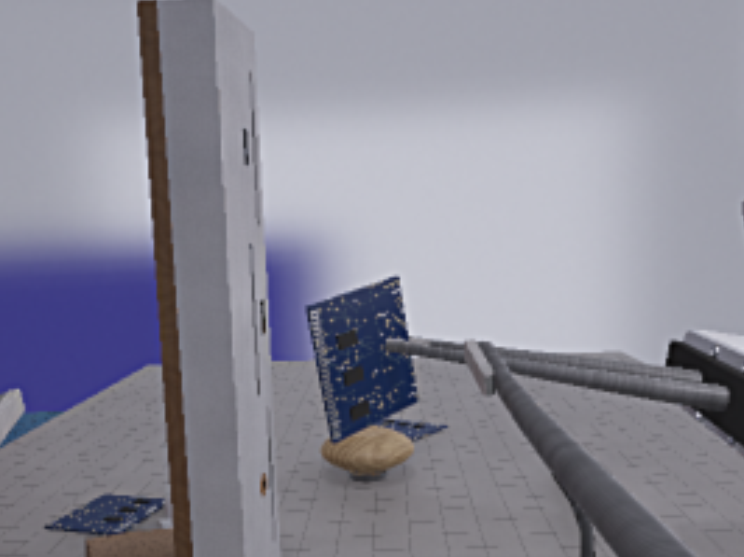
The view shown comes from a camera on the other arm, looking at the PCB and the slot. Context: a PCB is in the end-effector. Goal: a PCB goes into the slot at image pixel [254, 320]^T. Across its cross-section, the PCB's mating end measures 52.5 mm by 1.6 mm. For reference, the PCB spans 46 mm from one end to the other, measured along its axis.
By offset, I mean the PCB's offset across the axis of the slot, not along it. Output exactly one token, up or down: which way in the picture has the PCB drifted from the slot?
down
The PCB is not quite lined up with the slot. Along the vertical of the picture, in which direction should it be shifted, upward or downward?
Upward
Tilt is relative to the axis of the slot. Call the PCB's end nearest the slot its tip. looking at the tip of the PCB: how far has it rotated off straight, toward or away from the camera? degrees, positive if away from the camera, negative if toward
-47.8°
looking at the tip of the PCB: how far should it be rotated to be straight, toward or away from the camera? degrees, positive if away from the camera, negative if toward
+47.8°
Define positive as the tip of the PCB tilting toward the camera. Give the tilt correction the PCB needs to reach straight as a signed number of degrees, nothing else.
-47.8
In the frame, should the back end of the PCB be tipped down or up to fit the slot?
down
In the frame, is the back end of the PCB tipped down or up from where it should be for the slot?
up
